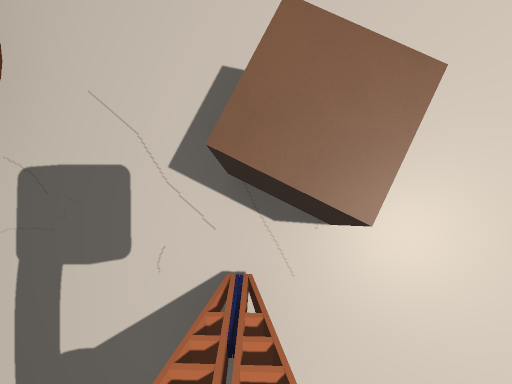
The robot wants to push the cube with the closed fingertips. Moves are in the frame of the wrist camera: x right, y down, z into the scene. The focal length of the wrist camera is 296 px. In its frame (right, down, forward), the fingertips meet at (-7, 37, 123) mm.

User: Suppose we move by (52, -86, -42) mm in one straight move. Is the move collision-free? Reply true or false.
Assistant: false

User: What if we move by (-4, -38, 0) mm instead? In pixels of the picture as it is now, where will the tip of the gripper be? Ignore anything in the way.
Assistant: (230, 190)

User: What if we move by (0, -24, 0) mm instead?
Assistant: (240, 221)
